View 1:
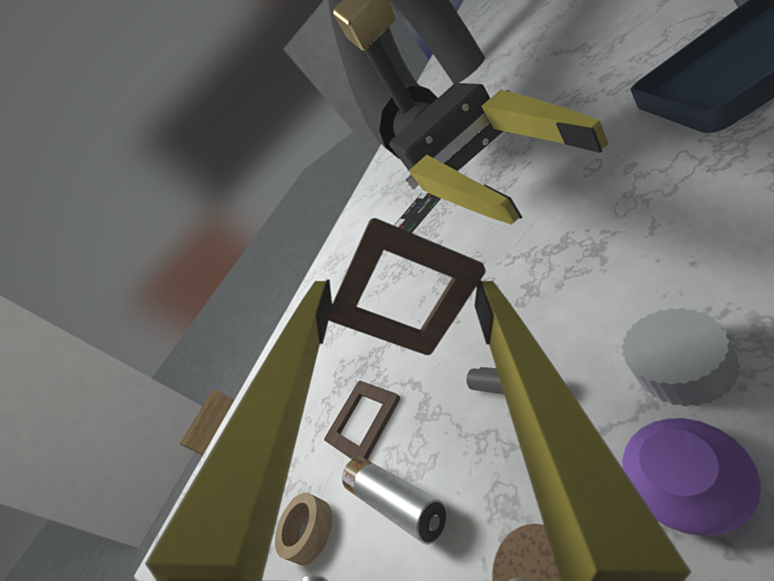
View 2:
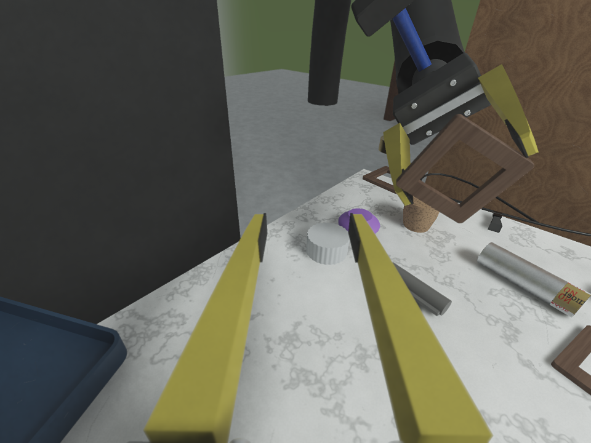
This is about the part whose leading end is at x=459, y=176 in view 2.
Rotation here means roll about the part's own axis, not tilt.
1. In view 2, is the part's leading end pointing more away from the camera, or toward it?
toward
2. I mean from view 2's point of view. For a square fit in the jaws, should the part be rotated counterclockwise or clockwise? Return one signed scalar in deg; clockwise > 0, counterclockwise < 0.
25
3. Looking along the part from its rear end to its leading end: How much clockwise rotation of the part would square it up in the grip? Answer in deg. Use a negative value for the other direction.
-25
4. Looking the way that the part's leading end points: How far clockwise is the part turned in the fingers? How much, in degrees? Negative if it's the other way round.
25
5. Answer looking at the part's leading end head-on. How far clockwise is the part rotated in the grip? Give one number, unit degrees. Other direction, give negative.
-25
